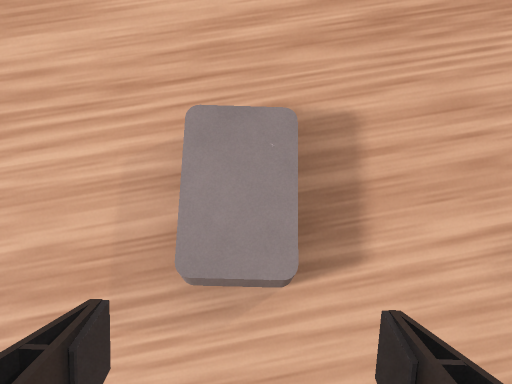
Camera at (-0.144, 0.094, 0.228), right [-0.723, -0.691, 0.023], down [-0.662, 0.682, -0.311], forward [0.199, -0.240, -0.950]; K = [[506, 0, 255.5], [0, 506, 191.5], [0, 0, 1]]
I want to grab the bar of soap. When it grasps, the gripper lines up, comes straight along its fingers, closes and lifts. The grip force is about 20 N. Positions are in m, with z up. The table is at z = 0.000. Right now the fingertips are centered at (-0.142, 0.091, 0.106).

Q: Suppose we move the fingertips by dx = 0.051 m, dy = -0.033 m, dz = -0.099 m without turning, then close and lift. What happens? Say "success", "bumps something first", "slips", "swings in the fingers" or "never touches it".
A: bumps something first

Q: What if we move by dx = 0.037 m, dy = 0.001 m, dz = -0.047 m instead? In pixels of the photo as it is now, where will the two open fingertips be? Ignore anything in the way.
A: (70, 263) and (256, 270)
